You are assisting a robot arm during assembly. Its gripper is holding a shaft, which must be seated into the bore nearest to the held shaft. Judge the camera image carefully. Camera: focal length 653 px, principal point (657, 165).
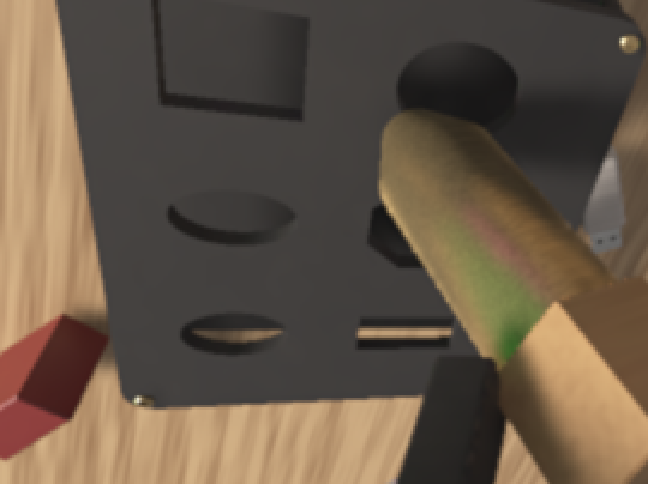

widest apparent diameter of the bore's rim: 124 px
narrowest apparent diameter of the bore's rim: 100 px
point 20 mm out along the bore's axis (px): (465, 145)
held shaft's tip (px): (412, 134)
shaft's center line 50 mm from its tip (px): (514, 268)
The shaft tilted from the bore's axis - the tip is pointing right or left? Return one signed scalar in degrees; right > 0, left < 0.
-22
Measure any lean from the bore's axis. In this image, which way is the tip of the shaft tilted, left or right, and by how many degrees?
Left, 22 degrees
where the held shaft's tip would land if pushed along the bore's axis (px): (412, 124)
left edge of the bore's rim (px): (396, 95)
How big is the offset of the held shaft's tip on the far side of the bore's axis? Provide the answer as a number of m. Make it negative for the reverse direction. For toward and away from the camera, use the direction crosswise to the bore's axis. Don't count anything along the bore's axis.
0.0083
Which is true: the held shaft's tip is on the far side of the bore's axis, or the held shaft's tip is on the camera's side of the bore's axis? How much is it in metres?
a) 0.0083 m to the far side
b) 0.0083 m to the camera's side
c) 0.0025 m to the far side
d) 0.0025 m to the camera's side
a
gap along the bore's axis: 0.0041 m
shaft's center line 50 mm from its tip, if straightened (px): (413, 297)
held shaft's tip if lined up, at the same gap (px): (461, 104)
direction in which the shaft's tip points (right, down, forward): [-0.61, -0.55, 0.57]
